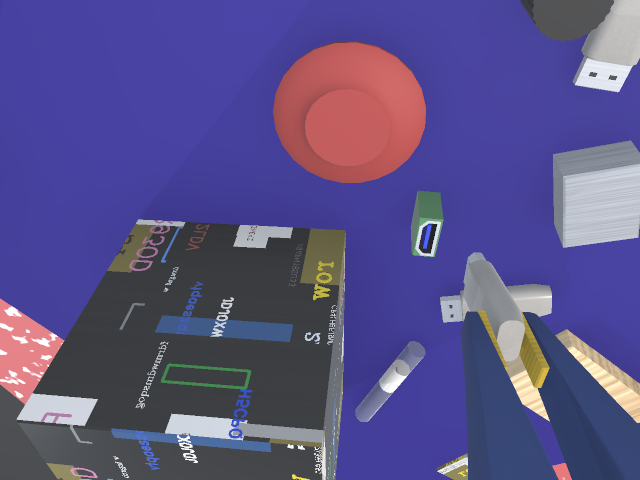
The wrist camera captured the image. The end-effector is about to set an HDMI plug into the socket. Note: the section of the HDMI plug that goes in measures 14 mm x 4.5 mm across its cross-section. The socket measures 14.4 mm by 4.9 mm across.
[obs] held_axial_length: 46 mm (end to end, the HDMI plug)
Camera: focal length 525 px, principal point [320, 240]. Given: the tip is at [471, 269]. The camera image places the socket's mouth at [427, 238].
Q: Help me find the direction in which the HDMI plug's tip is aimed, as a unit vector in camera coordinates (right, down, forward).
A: [0.04, -0.38, 0.92]
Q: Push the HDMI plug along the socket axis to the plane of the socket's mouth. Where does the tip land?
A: [468, 250]
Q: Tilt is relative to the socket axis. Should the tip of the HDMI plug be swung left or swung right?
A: It should be swung right.
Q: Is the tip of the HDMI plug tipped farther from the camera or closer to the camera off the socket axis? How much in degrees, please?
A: Farther, 16°
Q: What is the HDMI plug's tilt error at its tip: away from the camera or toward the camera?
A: The tip is off by 16° away from the camera.
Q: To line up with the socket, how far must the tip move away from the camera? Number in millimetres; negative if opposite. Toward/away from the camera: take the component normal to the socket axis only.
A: -8.0
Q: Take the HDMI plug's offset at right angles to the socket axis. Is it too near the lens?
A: No
